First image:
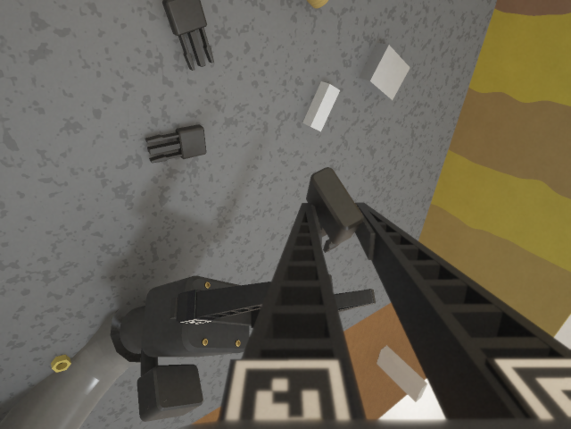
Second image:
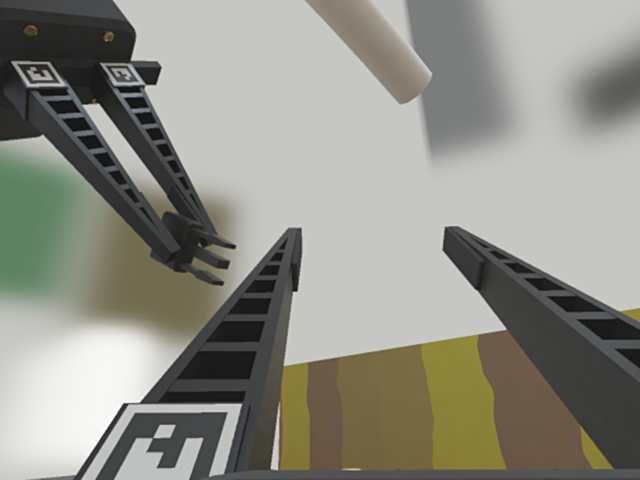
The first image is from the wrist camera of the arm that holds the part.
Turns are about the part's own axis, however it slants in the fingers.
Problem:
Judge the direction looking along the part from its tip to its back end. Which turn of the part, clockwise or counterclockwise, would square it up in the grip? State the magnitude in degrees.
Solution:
28° counterclockwise
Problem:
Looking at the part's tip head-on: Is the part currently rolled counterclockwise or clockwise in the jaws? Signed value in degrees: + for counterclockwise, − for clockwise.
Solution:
-28
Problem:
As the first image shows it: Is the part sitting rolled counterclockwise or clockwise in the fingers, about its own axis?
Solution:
counterclockwise
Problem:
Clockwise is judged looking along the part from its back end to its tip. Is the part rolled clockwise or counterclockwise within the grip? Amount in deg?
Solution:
28° counterclockwise
